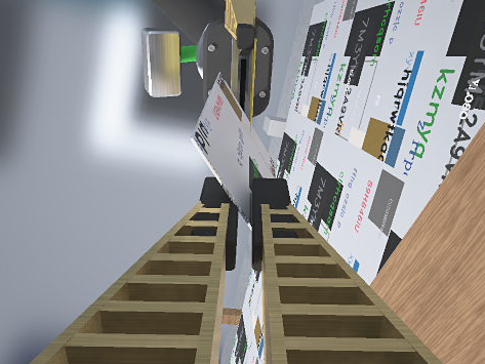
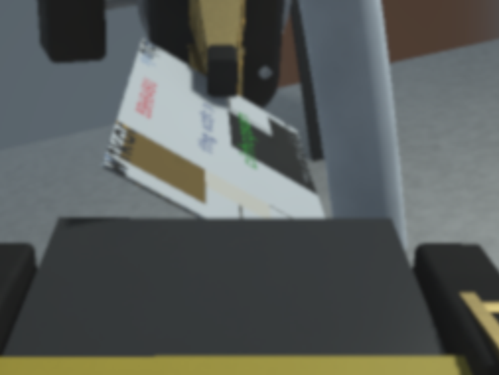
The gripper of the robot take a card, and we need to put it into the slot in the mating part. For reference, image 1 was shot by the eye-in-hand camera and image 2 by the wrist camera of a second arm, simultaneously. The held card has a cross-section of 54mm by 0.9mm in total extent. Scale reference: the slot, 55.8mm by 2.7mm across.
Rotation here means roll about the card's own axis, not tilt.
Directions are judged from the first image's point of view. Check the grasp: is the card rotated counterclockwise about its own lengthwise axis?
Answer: yes
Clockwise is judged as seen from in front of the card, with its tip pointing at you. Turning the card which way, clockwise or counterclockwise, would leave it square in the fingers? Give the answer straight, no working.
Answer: counterclockwise
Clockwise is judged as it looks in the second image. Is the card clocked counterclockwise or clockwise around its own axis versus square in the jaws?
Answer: clockwise
